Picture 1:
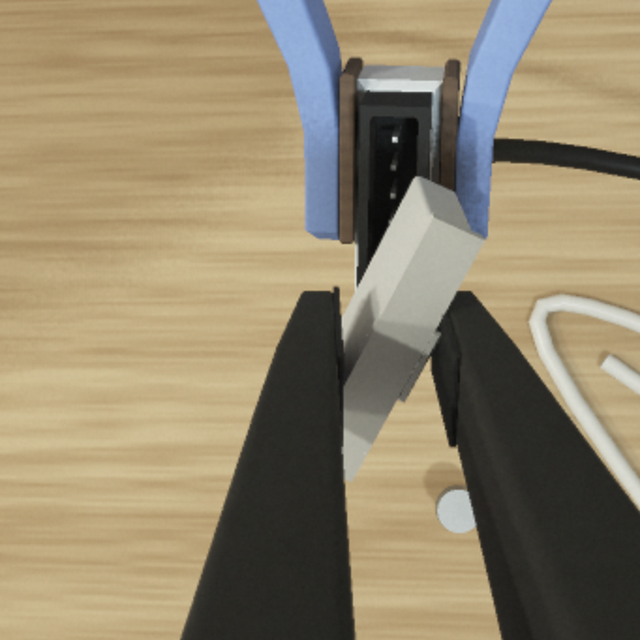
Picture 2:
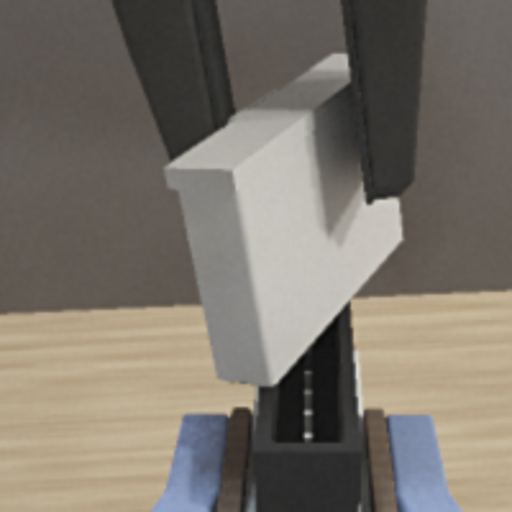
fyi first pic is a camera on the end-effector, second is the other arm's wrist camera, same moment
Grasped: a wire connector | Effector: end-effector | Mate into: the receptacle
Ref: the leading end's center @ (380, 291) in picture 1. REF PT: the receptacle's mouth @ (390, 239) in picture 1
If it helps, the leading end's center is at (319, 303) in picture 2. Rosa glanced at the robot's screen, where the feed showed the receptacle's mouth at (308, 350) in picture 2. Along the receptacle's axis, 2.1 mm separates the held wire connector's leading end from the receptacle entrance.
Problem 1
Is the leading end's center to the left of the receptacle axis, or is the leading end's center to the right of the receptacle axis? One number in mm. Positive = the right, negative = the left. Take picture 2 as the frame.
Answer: 1.2

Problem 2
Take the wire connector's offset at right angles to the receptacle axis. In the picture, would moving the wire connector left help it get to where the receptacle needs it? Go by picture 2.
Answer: Yes

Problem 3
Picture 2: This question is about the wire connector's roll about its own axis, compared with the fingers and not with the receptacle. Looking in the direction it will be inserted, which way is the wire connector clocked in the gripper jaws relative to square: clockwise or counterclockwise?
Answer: Clockwise

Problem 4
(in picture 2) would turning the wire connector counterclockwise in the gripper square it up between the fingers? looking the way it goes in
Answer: yes

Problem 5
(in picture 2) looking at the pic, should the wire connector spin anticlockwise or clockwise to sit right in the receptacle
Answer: anticlockwise

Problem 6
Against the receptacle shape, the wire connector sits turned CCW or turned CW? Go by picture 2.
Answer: CW

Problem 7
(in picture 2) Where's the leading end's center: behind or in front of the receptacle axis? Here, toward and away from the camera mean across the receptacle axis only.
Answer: Behind

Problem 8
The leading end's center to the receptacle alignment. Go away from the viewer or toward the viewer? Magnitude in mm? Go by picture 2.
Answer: 7.5 mm toward

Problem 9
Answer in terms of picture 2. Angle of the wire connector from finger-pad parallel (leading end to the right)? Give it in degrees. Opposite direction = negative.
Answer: 0

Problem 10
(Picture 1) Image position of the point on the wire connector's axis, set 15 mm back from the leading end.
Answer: (386, 331)

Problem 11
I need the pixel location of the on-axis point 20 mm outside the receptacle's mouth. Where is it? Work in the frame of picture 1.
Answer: (379, 289)

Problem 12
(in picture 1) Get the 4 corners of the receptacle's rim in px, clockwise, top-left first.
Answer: (369, 116), (418, 117), (410, 353), (365, 350)

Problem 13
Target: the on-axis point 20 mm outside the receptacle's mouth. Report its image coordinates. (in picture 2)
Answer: (309, 172)

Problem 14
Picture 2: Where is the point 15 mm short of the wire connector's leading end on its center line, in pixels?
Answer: (300, 177)

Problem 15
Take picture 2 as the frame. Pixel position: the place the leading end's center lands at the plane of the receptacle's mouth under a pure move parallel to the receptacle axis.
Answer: (319, 320)

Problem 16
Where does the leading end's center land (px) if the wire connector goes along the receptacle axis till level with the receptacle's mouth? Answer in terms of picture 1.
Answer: (381, 285)
